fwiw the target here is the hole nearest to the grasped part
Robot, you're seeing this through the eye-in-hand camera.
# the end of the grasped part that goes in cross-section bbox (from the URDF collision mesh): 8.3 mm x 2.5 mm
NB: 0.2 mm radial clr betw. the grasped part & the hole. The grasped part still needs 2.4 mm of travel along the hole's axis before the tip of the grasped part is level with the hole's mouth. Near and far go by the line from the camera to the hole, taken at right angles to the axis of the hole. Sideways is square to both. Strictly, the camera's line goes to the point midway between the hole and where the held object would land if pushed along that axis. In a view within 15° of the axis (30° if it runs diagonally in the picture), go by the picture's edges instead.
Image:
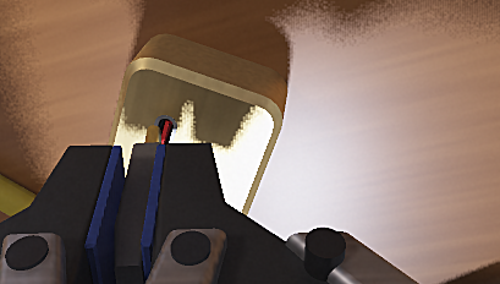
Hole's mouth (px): [162, 137]
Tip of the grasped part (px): [155, 142]
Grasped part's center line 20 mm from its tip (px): [141, 222]
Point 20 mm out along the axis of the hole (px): [126, 207]
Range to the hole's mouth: 10.6 cm
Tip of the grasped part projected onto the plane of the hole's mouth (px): [158, 135]
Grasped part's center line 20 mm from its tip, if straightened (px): [116, 215]
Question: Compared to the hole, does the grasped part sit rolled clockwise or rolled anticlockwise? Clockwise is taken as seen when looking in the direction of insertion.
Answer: Anticlockwise
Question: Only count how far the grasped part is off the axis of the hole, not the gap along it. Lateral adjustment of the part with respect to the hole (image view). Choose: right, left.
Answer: Right
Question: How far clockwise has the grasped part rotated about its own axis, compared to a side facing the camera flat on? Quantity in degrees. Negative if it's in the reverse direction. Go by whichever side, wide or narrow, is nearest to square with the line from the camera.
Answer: -12
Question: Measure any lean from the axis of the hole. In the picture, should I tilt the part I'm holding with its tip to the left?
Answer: No
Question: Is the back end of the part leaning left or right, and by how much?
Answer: Right, 11°
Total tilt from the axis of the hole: 12°
